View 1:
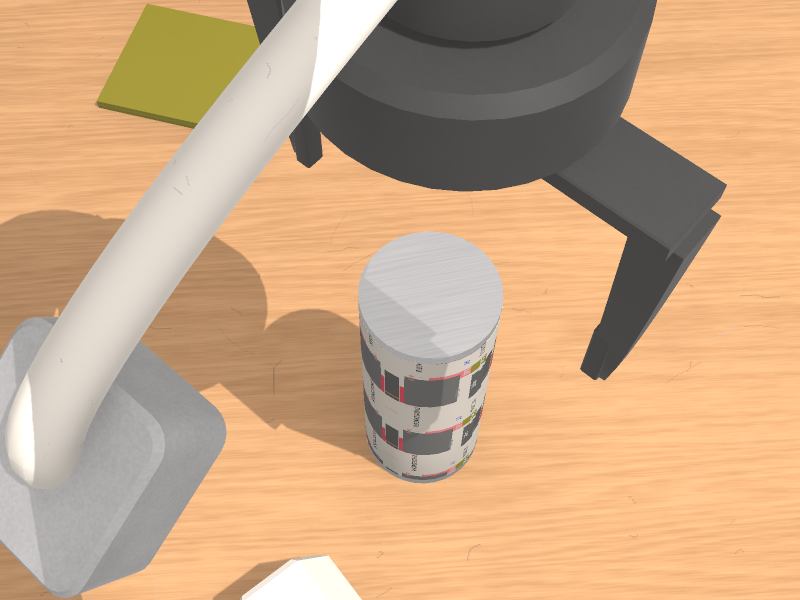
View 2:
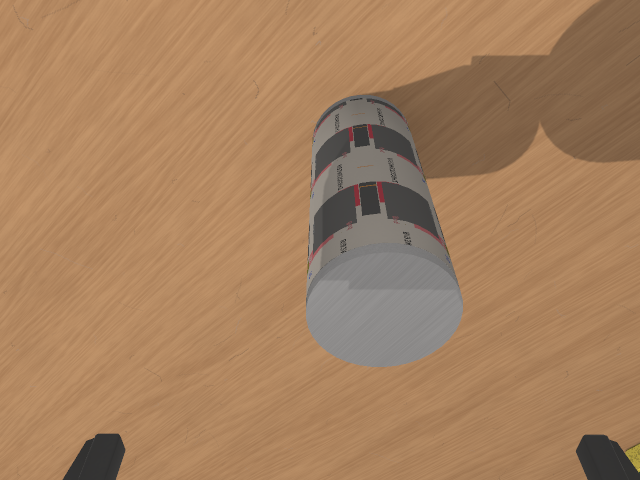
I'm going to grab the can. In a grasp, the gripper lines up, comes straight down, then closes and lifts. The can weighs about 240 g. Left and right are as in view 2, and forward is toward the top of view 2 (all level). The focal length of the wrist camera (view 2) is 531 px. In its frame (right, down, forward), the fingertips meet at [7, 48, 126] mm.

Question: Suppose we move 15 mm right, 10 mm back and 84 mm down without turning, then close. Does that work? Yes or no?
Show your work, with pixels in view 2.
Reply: Open fingertips: [237, 257] and [524, 257]
Their height above the table: 107 mm
Way in: clear.
The fingers overlap it by 27 mm from their tips.
Width at the pads: 52 mm
Once gripped, the pads press on it head-on.
Weight: about 240 g
Center of mass: [370, 208], 3 mm horizontally from the middle of where it's gripped
The pads can hold that.
Answer: Yes

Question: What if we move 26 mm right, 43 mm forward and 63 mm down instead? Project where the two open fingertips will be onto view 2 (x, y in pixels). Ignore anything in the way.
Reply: [249, 156] and [628, 155]

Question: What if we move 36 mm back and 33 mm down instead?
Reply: [178, 414] and [507, 415]

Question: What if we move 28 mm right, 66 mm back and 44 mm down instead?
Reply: [270, 439] and [556, 440]

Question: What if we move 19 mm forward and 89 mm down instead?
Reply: [189, 185] and [495, 185]

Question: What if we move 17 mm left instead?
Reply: [51, 440] and [505, 442]

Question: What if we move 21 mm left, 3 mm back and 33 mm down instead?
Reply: [89, 346] and [460, 346]

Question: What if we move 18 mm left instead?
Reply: [48, 440] and [502, 442]
